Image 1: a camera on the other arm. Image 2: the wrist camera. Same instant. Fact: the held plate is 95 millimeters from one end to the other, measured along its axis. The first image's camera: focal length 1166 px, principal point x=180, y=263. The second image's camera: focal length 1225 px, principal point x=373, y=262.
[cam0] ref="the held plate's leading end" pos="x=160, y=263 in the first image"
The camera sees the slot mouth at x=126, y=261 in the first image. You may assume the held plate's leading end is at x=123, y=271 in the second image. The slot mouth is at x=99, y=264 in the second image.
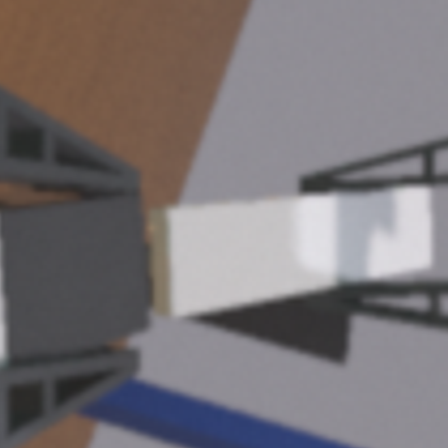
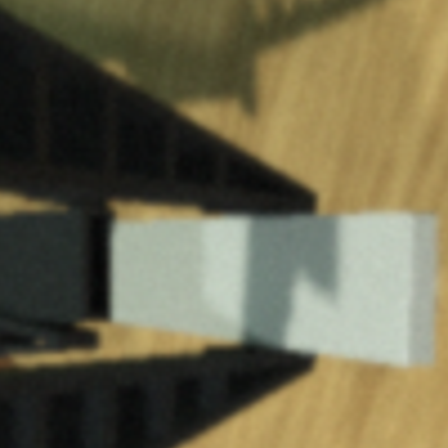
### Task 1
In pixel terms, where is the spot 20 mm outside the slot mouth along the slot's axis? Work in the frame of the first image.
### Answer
x=183, y=248

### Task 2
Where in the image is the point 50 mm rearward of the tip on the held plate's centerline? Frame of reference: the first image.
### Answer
x=318, y=241

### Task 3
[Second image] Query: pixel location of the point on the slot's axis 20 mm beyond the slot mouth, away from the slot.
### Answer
x=159, y=263

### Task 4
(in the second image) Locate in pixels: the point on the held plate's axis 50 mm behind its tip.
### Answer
x=248, y=279

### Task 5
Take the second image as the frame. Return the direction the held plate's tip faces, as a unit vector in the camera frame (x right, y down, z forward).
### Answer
[-0.55, -0.02, 0.84]

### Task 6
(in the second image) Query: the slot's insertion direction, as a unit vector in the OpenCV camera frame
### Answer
[-0.70, 0.01, 0.72]

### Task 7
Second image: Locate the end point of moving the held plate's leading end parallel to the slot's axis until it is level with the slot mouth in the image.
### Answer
x=95, y=272

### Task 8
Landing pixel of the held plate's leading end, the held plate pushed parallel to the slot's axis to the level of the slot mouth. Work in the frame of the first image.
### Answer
x=132, y=270

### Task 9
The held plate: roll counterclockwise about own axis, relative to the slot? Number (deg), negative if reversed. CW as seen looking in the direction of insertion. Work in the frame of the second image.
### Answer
0

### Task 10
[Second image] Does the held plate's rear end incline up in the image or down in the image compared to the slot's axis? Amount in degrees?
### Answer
Down, 1 degree

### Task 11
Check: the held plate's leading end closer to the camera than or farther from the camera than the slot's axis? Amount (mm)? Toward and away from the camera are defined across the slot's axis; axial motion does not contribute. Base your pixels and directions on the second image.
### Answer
Closer, 1.0 mm

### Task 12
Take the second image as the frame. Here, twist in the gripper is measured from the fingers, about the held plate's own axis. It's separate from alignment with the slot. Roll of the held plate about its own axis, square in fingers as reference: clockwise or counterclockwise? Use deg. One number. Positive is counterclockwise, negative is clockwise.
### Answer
0

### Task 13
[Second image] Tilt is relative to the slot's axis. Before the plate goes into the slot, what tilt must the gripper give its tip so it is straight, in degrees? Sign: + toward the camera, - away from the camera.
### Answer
+11°

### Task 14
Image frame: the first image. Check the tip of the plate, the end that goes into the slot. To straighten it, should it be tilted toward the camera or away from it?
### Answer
Toward the camera
